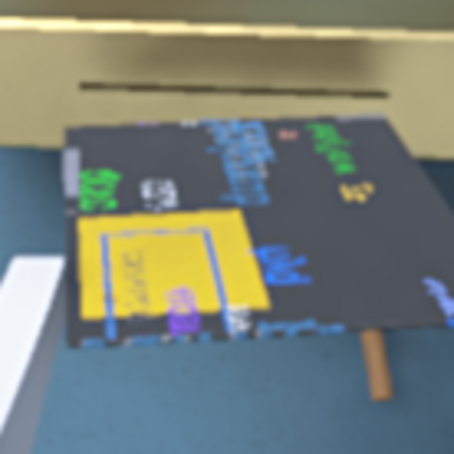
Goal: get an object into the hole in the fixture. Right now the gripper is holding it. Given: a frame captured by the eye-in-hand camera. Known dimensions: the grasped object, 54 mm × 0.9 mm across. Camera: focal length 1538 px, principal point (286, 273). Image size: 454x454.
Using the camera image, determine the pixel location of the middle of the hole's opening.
(234, 90)

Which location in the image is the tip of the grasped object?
(226, 121)

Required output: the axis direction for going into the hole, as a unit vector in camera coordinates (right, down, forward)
[0.00, -0.41, 0.91]

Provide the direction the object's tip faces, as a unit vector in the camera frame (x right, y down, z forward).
[-0.13, -0.38, 0.92]

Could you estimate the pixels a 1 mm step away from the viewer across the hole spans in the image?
5.5

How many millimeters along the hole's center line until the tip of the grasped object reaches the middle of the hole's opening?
12.4 mm

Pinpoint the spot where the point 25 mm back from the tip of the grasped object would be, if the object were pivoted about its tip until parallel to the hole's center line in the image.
(220, 174)

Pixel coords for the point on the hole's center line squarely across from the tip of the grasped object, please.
(231, 113)

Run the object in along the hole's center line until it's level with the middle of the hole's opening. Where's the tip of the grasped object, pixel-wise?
(228, 98)

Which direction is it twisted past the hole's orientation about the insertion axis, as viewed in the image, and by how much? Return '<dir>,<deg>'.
counterclockwise,2

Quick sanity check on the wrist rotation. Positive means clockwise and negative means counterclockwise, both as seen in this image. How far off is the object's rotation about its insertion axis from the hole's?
-2°

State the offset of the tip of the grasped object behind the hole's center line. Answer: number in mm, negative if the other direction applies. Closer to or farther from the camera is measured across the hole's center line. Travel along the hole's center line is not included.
1.6

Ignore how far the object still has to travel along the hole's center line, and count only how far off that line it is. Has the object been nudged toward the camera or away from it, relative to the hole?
Away from it

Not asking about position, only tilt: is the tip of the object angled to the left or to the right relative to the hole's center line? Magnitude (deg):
7° left

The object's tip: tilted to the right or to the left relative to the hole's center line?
left

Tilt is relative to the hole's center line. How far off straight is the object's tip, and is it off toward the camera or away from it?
3°, away from the camera

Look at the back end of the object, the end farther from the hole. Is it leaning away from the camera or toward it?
Toward it
